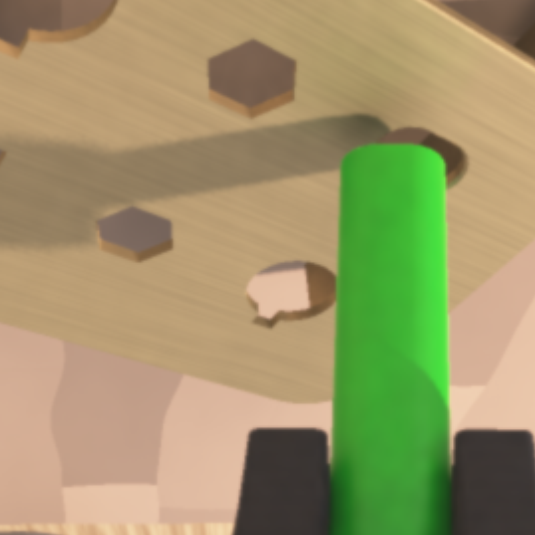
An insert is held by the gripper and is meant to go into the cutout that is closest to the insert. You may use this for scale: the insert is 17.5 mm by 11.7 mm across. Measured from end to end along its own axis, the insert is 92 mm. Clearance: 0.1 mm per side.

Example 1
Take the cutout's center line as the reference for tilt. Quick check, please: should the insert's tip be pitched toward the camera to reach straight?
No
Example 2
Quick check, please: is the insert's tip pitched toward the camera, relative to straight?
Yes
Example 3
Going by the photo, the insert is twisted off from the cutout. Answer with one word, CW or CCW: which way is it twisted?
CCW
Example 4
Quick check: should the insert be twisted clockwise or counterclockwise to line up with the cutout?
clockwise
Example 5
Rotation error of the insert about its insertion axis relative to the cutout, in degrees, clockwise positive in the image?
-38
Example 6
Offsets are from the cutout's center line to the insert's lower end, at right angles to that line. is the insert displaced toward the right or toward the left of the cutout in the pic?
toward the left
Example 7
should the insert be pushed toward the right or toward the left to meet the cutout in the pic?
toward the right
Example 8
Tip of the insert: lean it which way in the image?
Left
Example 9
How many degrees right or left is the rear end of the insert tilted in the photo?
9° left.
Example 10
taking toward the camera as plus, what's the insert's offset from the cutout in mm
+7.1 mm
